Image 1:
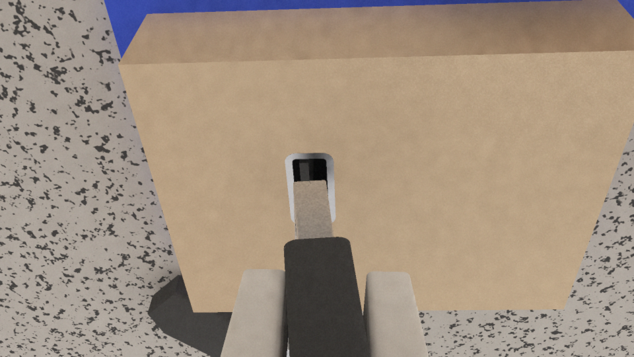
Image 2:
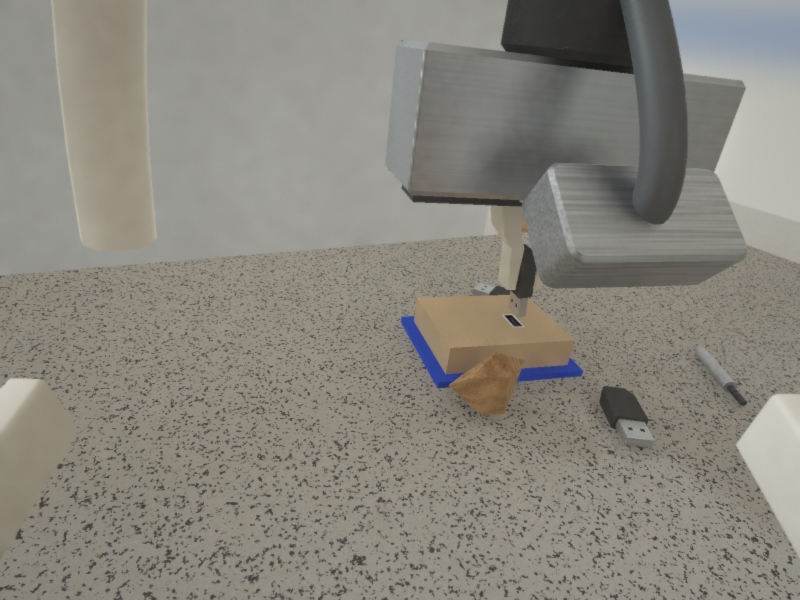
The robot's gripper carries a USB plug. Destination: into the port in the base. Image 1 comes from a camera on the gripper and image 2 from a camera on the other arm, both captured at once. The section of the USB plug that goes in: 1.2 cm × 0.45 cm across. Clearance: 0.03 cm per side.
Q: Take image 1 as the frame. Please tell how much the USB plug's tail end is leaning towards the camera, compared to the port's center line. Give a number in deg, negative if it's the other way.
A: 0
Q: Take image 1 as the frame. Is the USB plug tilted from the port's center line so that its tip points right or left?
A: left
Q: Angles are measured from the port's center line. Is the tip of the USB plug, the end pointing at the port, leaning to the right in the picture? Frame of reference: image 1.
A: No
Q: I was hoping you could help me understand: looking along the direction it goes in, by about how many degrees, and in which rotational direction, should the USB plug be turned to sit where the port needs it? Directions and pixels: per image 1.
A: 3° counterclockwise
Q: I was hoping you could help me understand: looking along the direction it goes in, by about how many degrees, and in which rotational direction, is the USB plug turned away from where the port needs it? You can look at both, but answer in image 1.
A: 3° clockwise
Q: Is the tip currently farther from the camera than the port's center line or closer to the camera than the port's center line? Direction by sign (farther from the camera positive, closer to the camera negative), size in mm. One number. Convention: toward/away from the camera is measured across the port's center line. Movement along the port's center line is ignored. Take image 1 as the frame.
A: -1.7
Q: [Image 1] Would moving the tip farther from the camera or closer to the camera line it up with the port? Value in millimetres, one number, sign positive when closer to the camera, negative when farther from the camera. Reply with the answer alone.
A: -1.7
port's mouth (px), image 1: (311,190)
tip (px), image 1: (309,211)
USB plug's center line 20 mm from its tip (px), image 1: (322,330)
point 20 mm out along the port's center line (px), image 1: (306,296)
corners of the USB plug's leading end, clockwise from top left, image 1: (292,180), (325,178), (324,239), (294,241)
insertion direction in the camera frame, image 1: [0.02, -0.65, 0.76]
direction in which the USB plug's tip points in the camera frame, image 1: [-0.09, -0.64, 0.76]
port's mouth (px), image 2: (513,320)
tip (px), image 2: (516,311)
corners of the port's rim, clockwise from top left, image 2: (503,315), (511,315), (522,326), (514,326)
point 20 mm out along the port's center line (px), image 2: (520,287)
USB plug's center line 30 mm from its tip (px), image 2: (523,259)
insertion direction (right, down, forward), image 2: [-0.11, 0.89, 0.44]
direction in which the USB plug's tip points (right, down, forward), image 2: [0.00, 0.88, 0.47]
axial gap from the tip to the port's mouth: 6.3 mm
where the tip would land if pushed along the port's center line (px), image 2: (514,322)
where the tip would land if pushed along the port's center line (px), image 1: (311,182)
